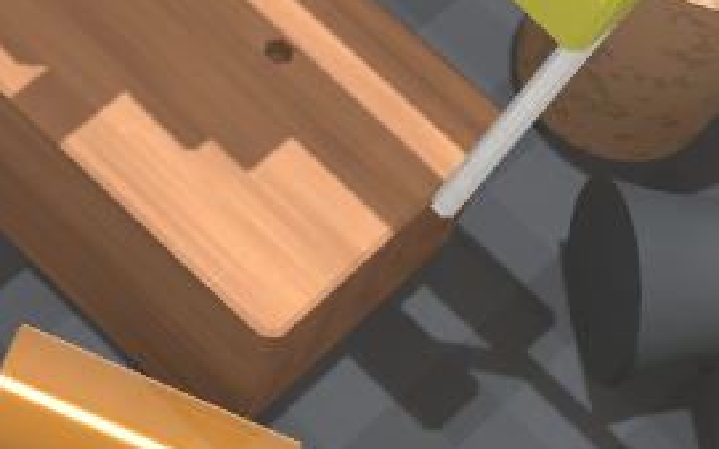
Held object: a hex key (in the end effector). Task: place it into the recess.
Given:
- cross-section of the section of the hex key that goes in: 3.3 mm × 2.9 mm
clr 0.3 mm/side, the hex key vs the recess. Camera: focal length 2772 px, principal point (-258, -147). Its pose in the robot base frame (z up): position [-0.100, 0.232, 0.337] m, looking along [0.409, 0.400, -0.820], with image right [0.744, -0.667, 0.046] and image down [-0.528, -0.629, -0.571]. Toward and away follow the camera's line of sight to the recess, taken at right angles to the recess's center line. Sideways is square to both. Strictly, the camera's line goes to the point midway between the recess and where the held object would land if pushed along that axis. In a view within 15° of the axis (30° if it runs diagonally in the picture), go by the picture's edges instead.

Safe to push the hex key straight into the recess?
No. Swing the hex key's rear end 7 deg left and 6 deg toward the camera, pivoting on its lower end. Move the hex key 26 mm left and 13 mm away from the camera. Then guide it straight in.

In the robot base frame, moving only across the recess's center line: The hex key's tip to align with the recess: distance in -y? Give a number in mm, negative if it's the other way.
-29

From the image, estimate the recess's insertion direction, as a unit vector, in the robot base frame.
[0.00, 0.00, -1.00]

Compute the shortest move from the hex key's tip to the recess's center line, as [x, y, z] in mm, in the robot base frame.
[3.3, 29.2, 0.0]

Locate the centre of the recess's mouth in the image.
(279, 50)

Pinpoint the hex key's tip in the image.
(442, 206)

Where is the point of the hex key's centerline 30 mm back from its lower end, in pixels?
(548, 81)

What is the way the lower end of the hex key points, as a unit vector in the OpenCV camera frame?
[-0.21, 0.58, 0.79]

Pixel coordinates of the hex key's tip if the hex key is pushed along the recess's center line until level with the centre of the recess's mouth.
(436, 218)
